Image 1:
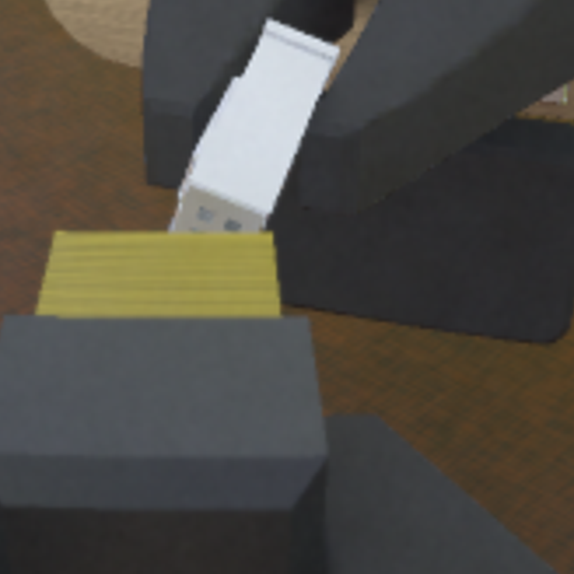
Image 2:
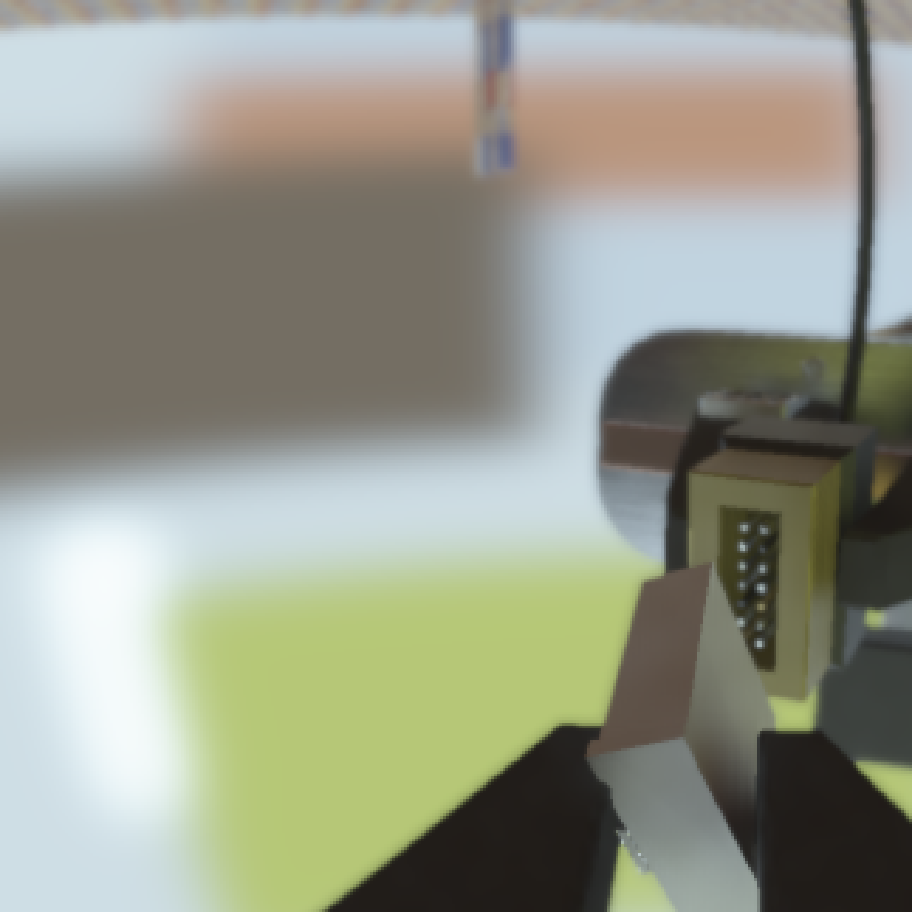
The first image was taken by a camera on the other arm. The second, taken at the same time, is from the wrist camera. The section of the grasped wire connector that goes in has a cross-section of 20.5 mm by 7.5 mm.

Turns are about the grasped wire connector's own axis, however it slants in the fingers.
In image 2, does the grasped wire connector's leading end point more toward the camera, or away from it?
Away
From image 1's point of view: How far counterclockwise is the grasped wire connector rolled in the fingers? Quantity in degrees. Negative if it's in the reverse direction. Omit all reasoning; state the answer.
-20.1
